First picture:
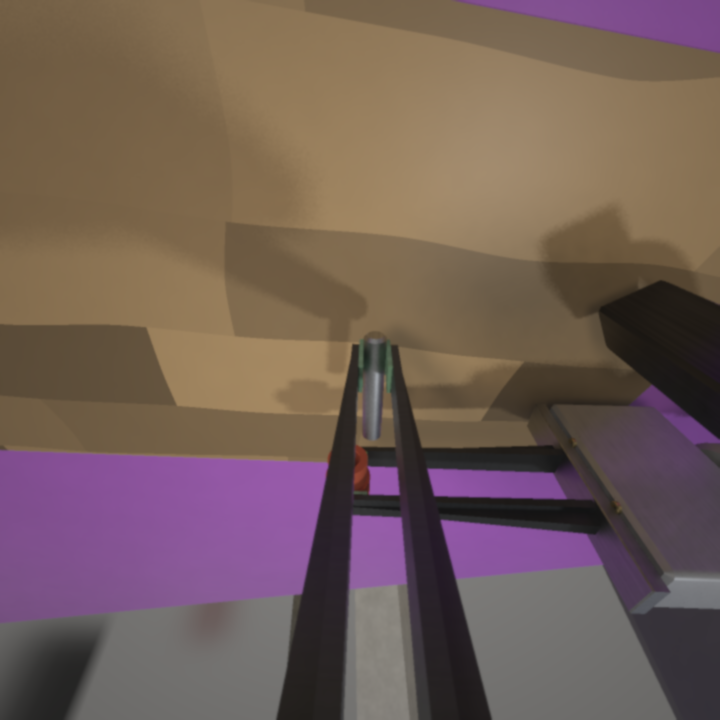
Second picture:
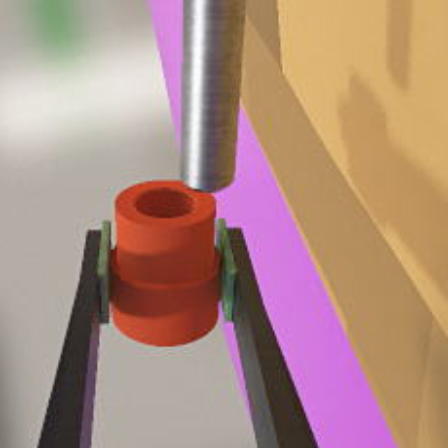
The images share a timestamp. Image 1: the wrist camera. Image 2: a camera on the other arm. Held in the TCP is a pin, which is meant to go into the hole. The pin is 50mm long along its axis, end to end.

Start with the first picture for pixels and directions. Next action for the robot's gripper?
Shift the pin 10.3 mm left and 5.8 mm closer to the camera. Then slide it straight in.
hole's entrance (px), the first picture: [347, 458]
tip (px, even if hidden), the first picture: [371, 435]
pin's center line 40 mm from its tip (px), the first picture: [374, 358]
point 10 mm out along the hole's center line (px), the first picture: [347, 442]
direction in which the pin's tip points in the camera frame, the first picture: [-0.01, 0.83, 0.56]
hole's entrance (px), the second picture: [165, 202]
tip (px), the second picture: [206, 184]
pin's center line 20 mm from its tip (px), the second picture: [212, 52]
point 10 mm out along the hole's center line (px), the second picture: [165, 148]
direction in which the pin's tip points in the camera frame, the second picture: [0.02, 0.85, 0.52]
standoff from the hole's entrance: 8.4 mm
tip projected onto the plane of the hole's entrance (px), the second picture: [204, 231]
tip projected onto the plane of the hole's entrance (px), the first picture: [370, 448]

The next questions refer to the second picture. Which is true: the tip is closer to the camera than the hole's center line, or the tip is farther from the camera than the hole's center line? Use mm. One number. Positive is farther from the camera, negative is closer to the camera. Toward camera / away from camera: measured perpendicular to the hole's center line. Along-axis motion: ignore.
-9.8
